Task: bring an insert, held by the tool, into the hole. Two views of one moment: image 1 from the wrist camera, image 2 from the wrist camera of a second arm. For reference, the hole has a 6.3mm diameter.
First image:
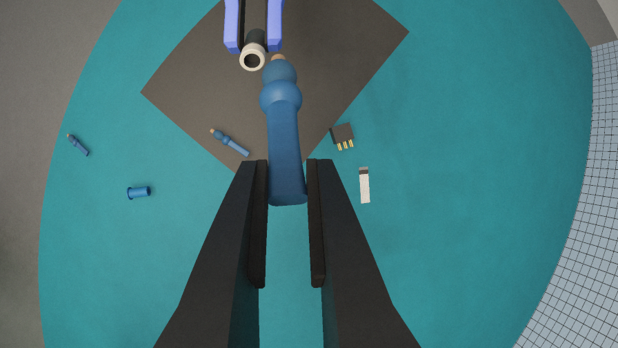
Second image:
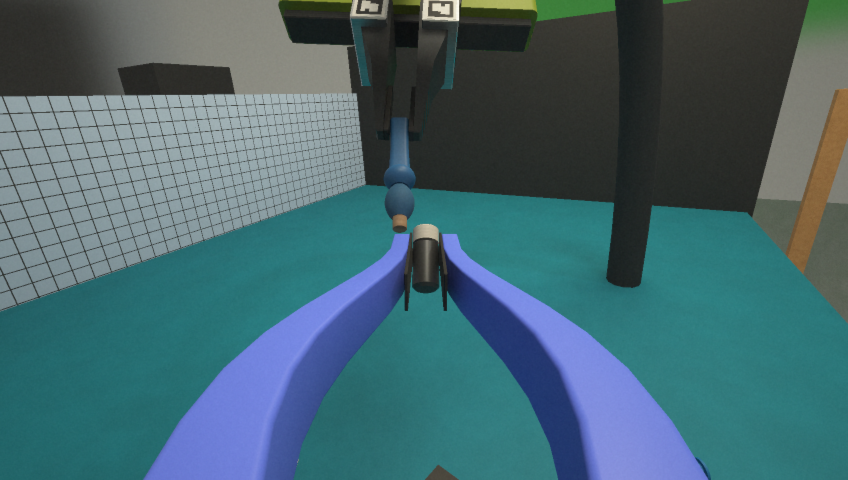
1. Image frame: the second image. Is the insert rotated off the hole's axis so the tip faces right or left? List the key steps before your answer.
Tip at (399, 229)
50 mm back along its center line: (399, 135)
If it were straight, that would be at (403, 131)
The difference has a component of 4.1 px left
At about 2.24 px/mm, that's 4.1 / 2.24 = 1.8 mm
Its back end leans asin(1.8 / 50) = 2° that way, so its tip points right
Answer: right

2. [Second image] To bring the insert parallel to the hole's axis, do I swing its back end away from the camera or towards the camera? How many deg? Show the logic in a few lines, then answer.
Tip at (399, 229)
50 mm back along its center line: (399, 135)
If it were straight, that would be at (403, 131)
The difference has a component of 3.6 px away from the camera
At about 1.61 px/mm, that's 3.6 / 1.61 = 2.2 mm
Its back end leans asin(2.2 / 50) = 3° that way, so its tip points towards the camera
Answer: 3° towards

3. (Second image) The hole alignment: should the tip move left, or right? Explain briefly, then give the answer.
Tip at (399, 229), hole at (425, 229)
Gap along the axis ≈ 0.3 mm
Pushed straight in, it lands at (399, 229)
Its miss has a component of 26.1 px left
Scale that way ≈ 2.63 px/mm
Offset = 26.1 / 2.63 = 9.9 mm
Answer: right

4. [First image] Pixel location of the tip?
(278, 59)

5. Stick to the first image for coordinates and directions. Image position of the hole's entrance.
(252, 60)

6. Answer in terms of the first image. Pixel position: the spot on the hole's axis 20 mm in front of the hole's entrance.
(246, 89)

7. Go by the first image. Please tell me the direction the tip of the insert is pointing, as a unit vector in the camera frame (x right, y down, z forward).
[-0.12, -0.82, 0.57]

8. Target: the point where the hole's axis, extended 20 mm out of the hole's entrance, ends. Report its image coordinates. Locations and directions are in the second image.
(425, 187)

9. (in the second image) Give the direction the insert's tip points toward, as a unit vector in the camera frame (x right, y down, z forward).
[0.04, 0.86, -0.52]

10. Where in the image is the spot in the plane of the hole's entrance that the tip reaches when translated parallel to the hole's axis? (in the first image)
(278, 59)
